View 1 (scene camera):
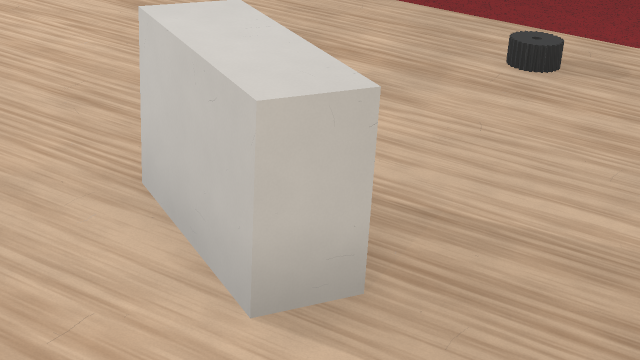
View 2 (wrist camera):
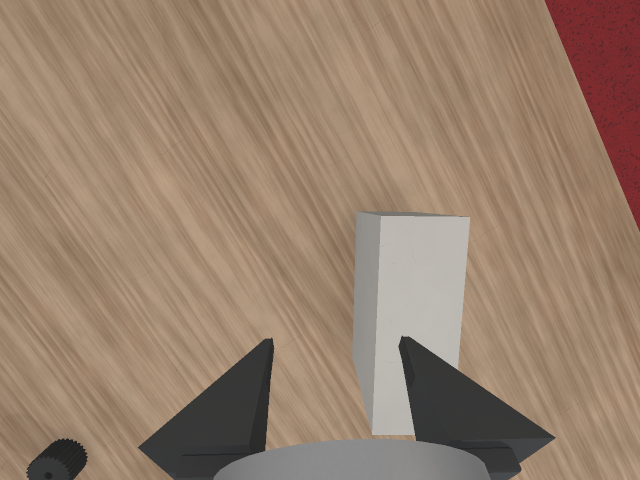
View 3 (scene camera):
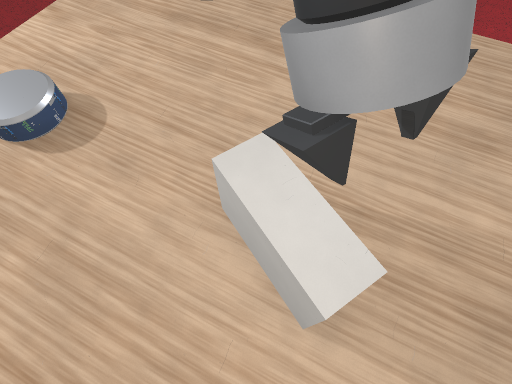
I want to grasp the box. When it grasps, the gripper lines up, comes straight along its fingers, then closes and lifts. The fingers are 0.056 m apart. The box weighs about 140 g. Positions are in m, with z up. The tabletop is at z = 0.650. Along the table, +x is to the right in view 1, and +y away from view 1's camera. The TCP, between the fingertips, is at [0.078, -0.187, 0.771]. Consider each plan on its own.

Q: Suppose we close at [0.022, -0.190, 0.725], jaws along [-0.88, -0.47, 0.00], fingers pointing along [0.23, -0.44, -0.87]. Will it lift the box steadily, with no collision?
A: Yes.

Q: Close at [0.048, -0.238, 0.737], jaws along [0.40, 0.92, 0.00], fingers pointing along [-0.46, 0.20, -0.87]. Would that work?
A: No

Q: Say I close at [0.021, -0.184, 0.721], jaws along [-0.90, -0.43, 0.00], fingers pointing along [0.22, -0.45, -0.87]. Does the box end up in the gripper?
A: Yes.
